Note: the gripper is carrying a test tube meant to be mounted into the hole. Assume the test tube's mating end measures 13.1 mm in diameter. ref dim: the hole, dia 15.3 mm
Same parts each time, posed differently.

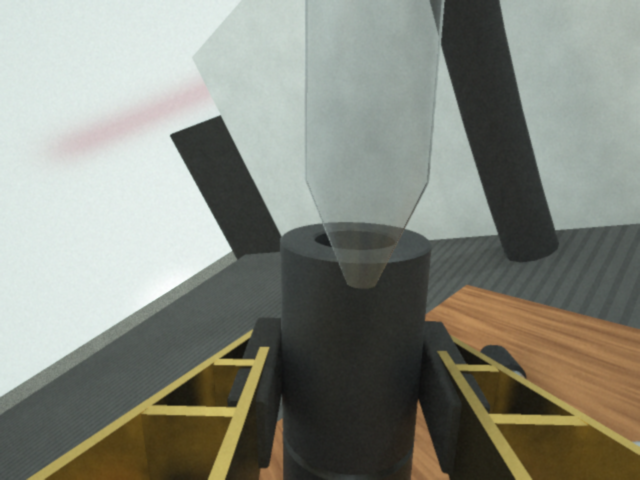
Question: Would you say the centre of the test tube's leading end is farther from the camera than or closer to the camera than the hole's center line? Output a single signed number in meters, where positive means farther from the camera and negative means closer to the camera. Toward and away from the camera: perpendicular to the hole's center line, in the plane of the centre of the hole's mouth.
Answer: -0.0316
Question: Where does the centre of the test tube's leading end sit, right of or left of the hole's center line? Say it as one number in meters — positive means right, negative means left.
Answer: 0.0012
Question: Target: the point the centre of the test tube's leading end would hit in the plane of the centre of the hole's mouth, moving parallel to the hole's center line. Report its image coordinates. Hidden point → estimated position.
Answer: (360, 307)
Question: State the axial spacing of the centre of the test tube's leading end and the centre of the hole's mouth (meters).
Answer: 0.0029

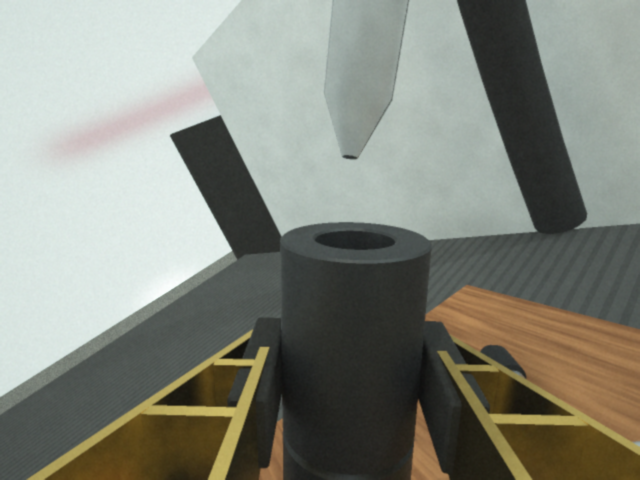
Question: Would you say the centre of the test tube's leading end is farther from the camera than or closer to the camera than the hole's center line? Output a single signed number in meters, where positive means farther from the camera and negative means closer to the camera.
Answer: 0.0077
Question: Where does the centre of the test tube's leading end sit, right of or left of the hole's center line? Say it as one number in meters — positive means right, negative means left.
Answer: -0.0015
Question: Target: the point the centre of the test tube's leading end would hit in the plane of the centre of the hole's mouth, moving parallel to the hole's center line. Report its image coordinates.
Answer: (347, 228)
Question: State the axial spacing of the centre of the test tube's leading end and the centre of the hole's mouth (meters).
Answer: 0.0147

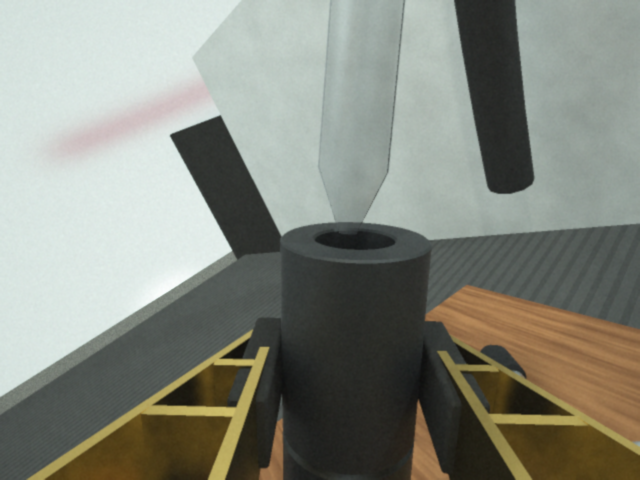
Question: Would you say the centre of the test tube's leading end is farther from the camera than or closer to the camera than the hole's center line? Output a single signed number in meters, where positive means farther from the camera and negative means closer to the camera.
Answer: -0.0014
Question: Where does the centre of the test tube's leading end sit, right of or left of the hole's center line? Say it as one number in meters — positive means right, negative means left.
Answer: -0.0014
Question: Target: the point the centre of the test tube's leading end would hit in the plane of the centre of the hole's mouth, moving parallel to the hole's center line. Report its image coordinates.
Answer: (347, 239)
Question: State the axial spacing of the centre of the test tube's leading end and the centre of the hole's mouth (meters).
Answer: 0.0012

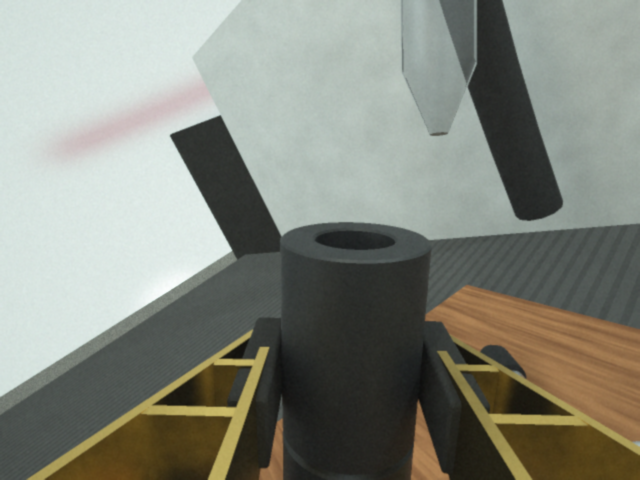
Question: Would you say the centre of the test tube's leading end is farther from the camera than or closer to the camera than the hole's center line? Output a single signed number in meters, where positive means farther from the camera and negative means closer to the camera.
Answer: 0.0047
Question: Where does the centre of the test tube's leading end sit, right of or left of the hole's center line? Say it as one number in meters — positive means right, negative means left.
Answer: 0.0143
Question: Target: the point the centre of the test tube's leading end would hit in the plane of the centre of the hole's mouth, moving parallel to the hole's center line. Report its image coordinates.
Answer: (429, 236)
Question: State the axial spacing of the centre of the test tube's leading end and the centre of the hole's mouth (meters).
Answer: 0.0194

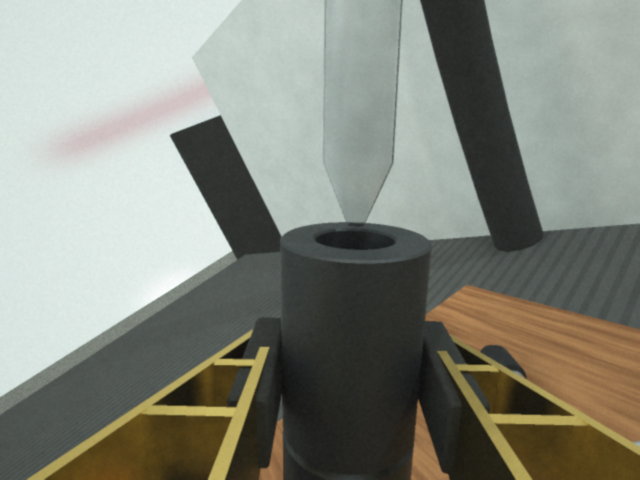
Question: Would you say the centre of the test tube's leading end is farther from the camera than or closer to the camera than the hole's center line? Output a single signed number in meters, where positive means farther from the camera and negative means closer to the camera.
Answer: 0.0007
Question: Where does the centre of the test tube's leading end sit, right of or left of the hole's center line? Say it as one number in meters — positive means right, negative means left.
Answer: 0.0000
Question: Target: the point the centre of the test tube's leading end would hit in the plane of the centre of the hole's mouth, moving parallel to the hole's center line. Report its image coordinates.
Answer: (355, 237)
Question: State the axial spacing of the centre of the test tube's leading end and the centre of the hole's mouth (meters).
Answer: 0.0024

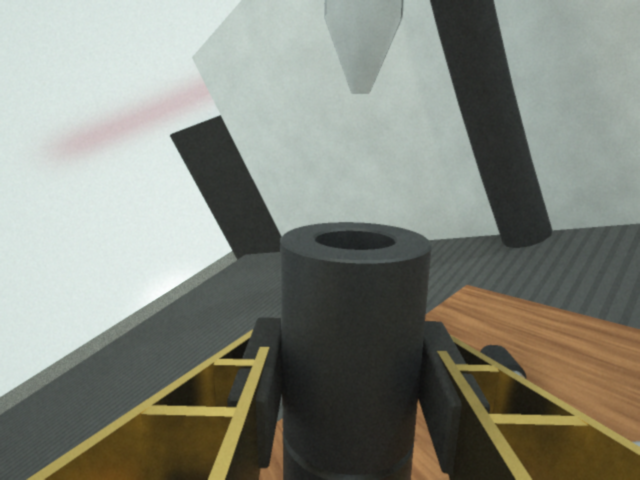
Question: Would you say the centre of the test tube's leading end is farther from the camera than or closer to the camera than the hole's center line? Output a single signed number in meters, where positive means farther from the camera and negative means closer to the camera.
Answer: 0.0000
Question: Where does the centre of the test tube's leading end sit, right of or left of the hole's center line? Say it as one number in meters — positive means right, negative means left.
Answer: 0.0000
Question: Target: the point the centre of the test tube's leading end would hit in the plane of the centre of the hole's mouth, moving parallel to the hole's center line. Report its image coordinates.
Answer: (354, 237)
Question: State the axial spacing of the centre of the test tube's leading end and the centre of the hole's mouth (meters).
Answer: 0.0261

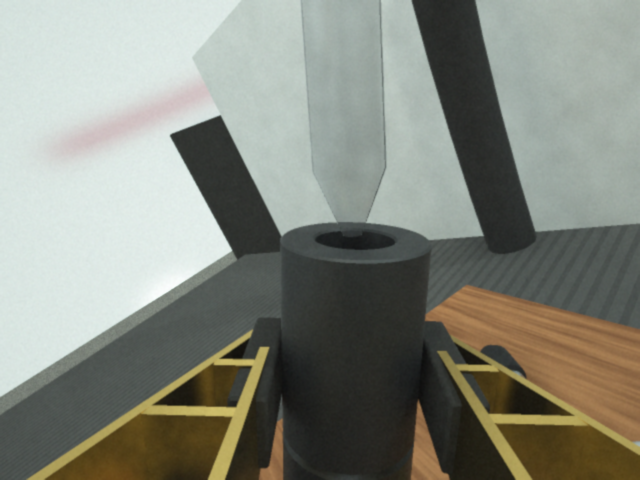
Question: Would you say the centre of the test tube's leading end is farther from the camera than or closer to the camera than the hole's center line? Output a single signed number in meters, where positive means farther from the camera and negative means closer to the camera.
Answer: -0.0039
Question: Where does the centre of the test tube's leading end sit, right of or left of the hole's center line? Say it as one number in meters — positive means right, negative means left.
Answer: -0.0005
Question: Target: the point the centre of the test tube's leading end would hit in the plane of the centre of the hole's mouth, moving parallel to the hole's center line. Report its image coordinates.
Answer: (352, 243)
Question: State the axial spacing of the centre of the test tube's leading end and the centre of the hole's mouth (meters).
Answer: 0.0015

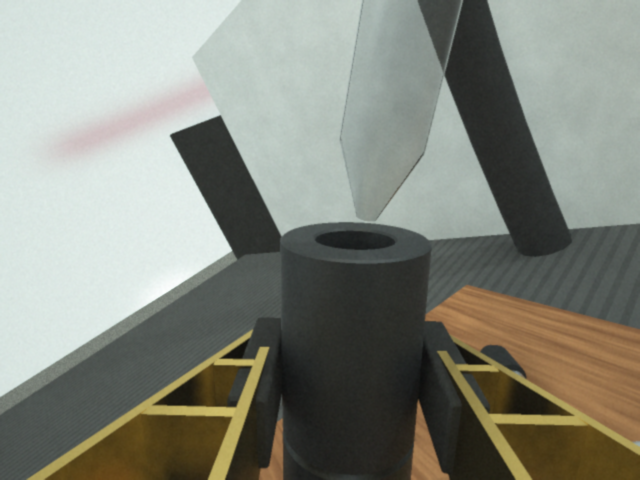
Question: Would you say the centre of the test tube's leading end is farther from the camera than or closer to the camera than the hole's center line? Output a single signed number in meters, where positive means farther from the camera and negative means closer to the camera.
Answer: -0.0102
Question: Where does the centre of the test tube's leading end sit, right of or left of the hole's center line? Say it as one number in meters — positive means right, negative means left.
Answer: 0.0019
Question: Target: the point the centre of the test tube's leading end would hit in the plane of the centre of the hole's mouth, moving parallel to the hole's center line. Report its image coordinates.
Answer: (364, 253)
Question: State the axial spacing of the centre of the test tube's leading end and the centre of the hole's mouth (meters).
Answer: 0.0061
